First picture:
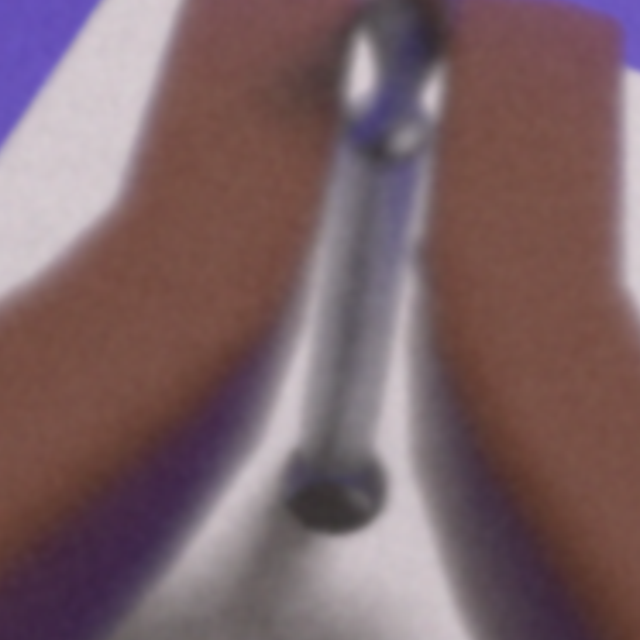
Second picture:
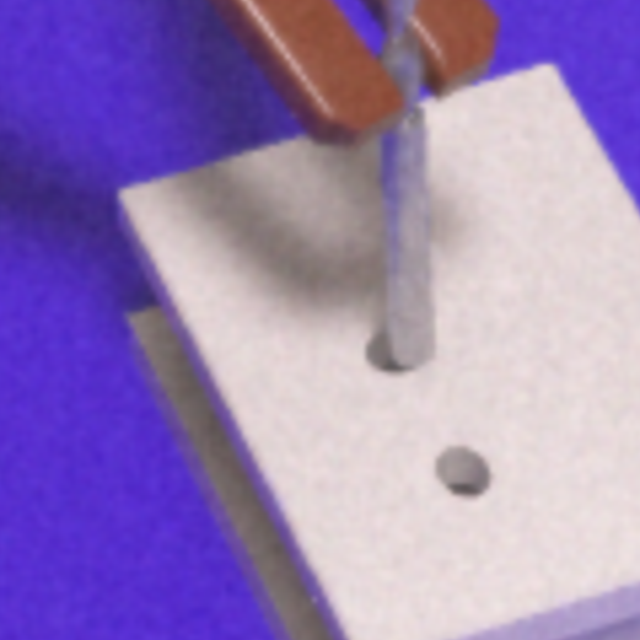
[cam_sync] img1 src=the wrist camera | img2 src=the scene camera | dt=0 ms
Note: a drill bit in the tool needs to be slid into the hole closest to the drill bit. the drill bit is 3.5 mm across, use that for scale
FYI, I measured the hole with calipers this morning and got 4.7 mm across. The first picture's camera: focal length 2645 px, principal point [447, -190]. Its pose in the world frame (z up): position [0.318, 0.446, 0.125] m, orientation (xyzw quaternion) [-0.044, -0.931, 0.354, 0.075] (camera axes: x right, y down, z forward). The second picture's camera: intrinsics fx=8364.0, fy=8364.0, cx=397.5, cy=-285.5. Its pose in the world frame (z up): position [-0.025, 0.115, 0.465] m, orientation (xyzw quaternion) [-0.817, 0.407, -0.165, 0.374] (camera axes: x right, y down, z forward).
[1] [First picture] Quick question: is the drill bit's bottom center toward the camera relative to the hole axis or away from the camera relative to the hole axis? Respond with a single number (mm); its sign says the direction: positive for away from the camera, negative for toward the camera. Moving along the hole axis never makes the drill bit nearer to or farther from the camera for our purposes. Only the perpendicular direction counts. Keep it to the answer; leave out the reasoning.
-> 1.7
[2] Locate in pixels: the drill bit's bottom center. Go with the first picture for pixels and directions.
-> [336, 444]
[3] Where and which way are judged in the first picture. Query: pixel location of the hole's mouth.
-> [335, 485]
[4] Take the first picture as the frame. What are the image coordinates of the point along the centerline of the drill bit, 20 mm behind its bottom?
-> [375, 195]
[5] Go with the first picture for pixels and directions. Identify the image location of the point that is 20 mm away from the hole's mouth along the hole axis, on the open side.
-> [375, 240]
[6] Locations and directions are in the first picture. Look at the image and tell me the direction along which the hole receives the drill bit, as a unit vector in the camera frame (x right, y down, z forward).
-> [-0.11, 0.67, 0.74]
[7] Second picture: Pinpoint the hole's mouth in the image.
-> [396, 348]
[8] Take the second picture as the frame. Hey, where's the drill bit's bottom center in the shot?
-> [412, 353]
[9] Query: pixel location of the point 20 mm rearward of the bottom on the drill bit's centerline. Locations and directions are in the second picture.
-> [403, 161]
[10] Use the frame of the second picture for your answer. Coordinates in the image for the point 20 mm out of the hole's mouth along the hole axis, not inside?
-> [387, 156]
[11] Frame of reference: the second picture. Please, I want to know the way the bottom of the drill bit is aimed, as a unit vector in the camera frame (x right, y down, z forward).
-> [0.03, 0.75, 0.67]
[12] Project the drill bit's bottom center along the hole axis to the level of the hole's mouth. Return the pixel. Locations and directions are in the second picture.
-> [413, 359]
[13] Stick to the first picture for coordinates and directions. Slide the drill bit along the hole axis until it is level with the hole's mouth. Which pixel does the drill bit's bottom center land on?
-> [335, 451]
